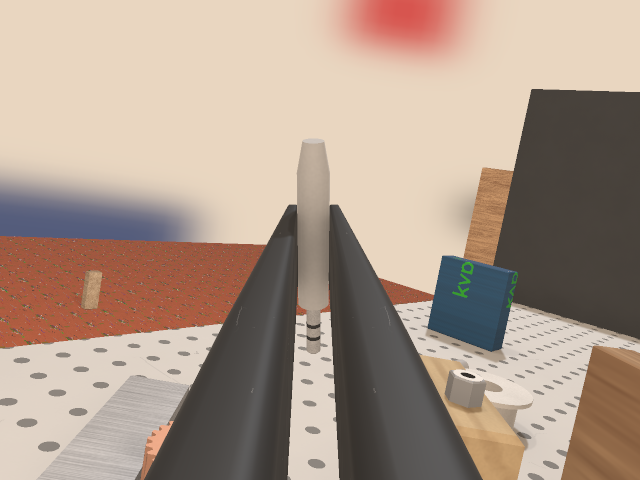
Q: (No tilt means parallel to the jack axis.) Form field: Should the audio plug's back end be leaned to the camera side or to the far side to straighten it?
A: The back end should be leaned 18° to the far side.
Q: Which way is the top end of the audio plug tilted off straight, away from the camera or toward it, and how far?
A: Toward the camera, 18 degrees
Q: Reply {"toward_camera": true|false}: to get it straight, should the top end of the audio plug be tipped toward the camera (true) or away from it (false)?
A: {"toward_camera": false}
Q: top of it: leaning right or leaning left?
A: left
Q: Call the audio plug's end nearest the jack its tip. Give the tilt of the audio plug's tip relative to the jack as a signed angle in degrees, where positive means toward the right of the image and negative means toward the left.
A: +6°
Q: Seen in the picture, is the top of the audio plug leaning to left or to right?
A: left
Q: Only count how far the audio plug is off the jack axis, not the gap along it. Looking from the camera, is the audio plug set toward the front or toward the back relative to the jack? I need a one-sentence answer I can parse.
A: It is set toward the front.
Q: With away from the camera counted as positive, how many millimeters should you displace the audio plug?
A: 12.5 mm
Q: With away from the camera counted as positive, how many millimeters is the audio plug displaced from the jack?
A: -12.5 mm
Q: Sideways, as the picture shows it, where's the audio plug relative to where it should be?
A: Too far left
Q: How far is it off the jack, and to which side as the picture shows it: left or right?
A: 39.4 mm to the left
